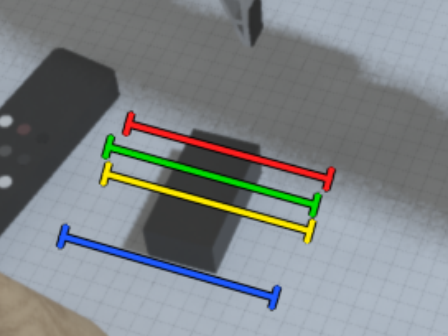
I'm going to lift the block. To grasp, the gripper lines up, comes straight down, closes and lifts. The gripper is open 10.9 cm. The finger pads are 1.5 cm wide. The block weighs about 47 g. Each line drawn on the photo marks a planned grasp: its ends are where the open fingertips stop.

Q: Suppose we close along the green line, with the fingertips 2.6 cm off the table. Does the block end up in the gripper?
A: No
